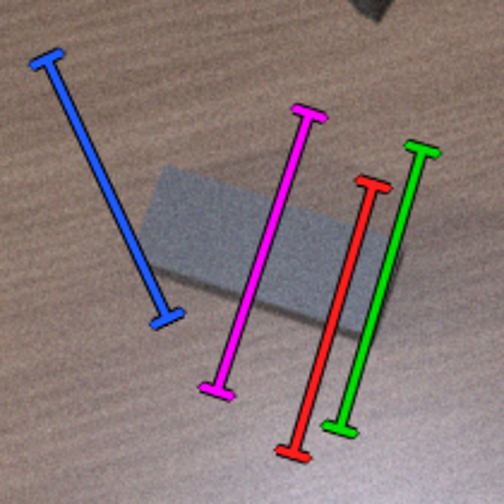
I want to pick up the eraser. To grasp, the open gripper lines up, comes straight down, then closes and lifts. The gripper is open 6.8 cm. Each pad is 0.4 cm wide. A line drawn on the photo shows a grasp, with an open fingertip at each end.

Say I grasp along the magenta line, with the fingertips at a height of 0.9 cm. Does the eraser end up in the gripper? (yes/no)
yes
